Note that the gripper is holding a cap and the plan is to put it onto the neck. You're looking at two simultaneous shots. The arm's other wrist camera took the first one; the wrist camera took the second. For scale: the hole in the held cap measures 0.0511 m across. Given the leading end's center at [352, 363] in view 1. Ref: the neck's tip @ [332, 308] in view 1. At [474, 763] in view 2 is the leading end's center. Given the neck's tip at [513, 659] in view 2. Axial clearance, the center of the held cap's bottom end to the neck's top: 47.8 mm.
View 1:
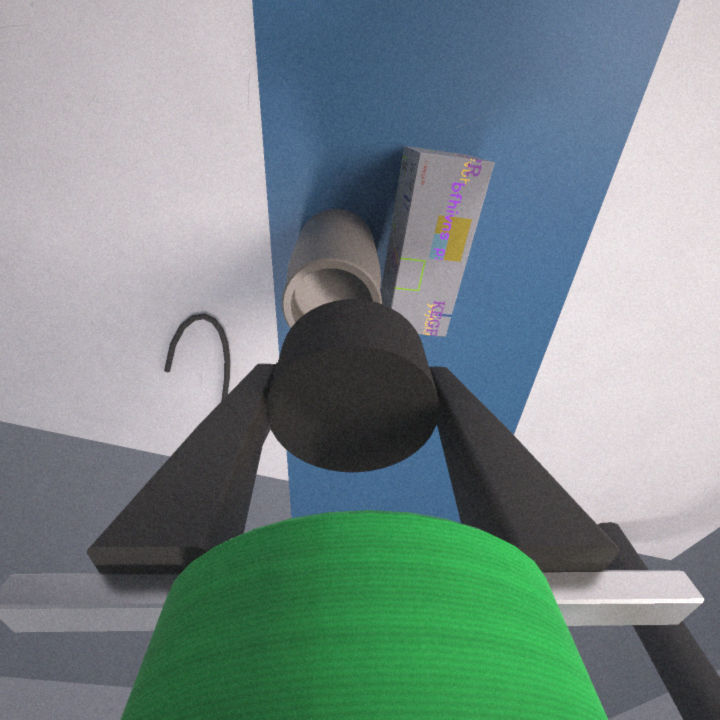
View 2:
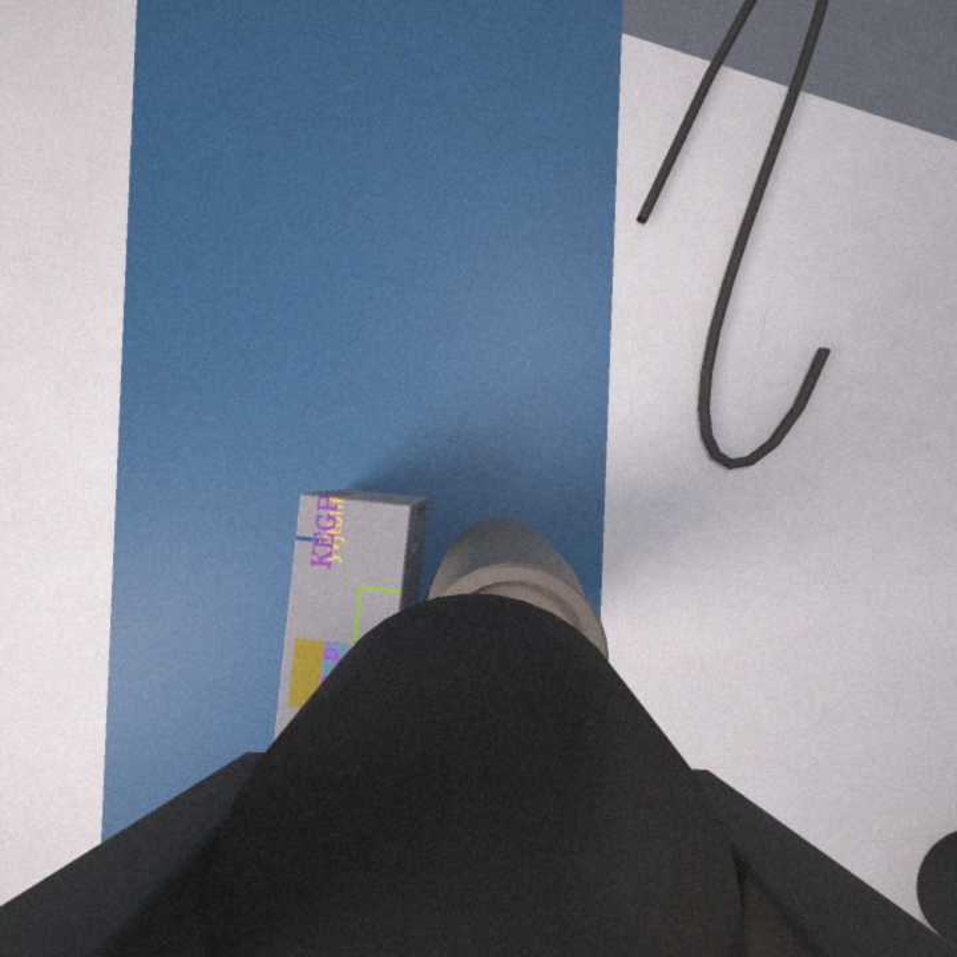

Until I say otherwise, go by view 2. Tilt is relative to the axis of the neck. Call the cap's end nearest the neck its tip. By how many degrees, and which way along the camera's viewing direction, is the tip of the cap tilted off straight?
2.1° away from the camera

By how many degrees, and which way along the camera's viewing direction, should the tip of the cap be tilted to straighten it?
2.1° toward the camera

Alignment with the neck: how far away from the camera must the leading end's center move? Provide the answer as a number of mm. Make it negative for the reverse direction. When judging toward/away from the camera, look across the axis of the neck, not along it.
+1.6

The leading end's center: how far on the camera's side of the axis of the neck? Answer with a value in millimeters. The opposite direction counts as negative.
+1.6

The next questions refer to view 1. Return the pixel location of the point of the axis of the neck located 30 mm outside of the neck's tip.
[329, 338]

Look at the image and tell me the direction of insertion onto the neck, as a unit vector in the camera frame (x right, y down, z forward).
[-0.02, -0.54, 0.84]

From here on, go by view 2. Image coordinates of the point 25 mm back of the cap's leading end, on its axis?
[472, 887]

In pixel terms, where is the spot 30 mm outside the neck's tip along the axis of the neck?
[523, 716]

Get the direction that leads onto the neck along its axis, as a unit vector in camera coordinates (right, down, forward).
[0.02, 0.01, 1.00]

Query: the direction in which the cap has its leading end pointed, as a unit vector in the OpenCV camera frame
[0.01, 0.05, 1.00]

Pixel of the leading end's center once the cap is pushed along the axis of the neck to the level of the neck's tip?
[477, 655]

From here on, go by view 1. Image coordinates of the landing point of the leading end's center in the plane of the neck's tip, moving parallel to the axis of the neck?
[351, 309]

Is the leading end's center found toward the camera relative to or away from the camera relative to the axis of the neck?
Away

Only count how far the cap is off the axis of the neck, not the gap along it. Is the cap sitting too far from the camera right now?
Yes
